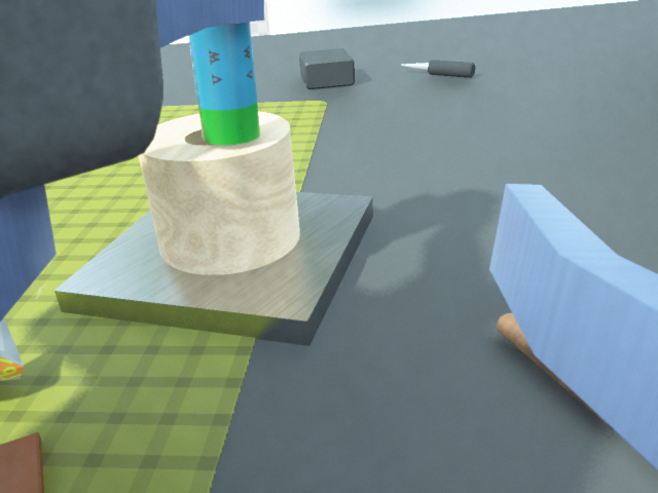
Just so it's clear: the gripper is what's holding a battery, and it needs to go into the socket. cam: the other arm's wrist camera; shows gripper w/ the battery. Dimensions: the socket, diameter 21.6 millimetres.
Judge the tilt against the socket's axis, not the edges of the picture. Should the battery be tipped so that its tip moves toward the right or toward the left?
Its tip should move toward the right.

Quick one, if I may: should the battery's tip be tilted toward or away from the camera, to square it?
Away

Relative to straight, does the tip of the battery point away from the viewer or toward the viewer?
toward

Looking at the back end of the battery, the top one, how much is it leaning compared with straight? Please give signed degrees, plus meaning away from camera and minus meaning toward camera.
+2°

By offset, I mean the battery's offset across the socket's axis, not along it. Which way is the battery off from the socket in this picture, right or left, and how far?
Right, 6.7 mm

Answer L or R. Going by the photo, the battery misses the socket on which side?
R

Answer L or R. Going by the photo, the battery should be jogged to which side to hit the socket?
L

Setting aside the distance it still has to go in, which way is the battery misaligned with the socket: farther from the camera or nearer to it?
Nearer

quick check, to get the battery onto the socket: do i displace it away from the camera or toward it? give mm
away from the camera, 8.9 mm

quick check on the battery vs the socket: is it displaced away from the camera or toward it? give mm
toward the camera, 8.9 mm
